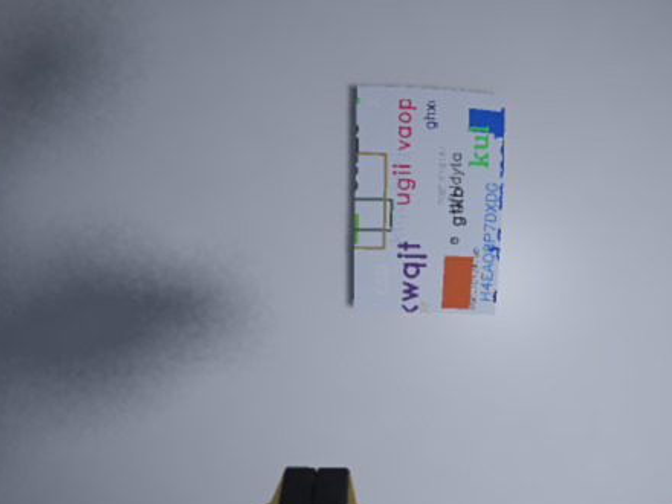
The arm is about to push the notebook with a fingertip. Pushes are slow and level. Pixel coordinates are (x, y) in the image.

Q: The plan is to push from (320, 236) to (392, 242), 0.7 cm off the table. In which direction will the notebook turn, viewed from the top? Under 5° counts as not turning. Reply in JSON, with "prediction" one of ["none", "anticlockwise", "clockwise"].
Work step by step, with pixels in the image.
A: In the image, it goes mostly right.
The center of mass is at (429, 200).
The push's line passes below the center of mass.
Pushing right, below the center of mass, turns it counterclockwise.
Answer: {"prediction": "anticlockwise"}
